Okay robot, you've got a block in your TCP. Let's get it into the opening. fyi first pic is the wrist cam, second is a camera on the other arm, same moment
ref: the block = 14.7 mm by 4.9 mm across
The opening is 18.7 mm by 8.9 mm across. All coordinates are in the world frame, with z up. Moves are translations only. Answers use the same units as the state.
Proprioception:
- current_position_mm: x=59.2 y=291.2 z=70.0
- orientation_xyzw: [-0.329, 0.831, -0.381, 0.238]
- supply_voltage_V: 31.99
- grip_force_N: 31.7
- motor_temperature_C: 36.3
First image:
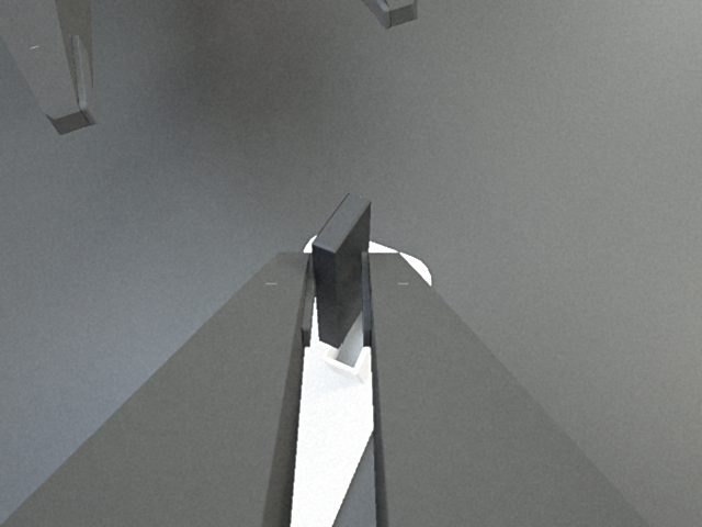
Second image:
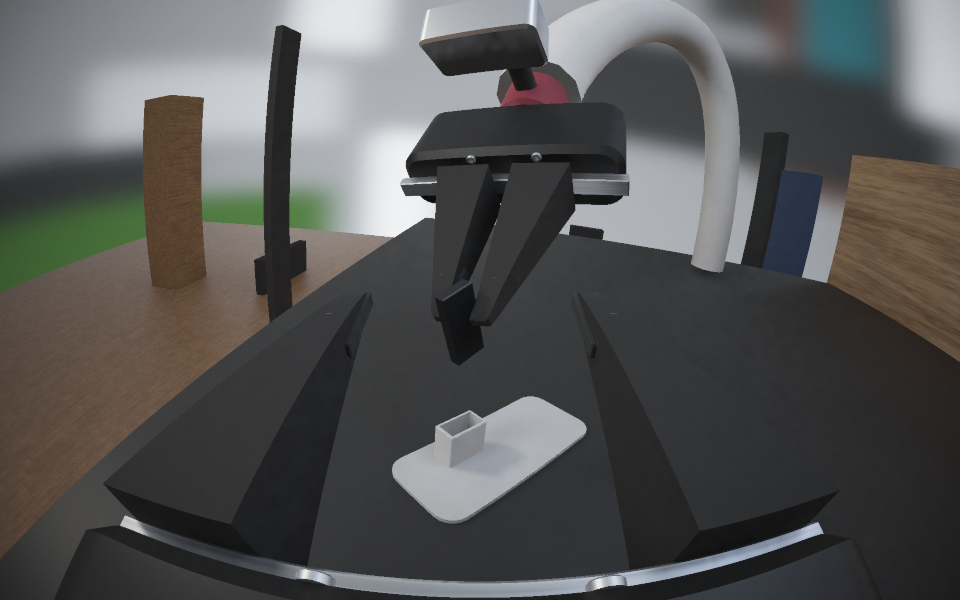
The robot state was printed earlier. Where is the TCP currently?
x=59.2 y=291.2 z=70.0
